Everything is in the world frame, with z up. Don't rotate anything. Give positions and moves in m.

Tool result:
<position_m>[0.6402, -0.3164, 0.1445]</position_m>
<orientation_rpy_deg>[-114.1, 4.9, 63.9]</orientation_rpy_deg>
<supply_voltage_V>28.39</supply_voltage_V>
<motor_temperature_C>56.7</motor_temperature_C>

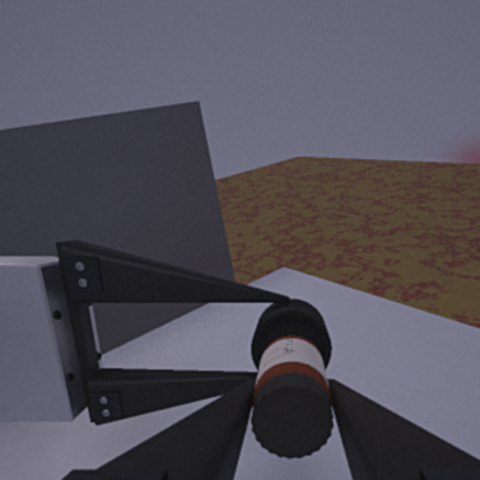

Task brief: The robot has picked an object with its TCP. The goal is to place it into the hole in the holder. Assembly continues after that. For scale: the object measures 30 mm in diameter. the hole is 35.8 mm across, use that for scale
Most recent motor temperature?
56.7 C
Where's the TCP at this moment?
[0.6402, -0.3164, 0.1445]
